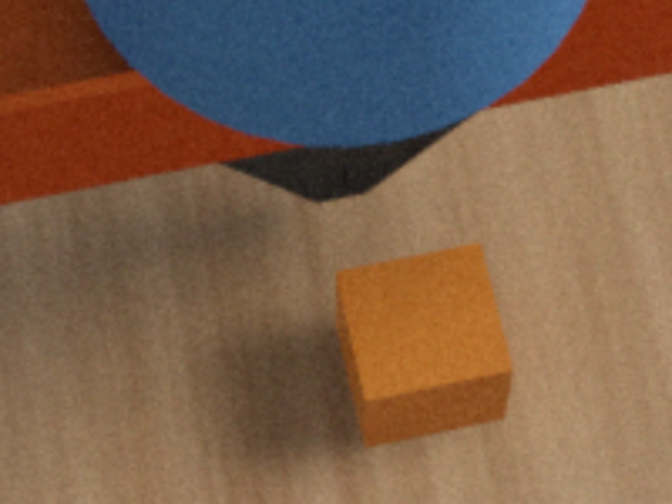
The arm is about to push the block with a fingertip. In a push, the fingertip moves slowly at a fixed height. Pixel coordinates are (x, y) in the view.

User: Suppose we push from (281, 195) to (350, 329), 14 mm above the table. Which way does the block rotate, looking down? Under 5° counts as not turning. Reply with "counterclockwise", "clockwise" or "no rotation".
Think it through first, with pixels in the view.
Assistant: In the view, it goes mostly down.
The center of mass is at (421, 346). Projected to the push's height, it's at (422, 342).
The push's line passes left of the center of mass.
Pushing down, left of the center of mass, turns it counterclockwise.
Answer: counterclockwise
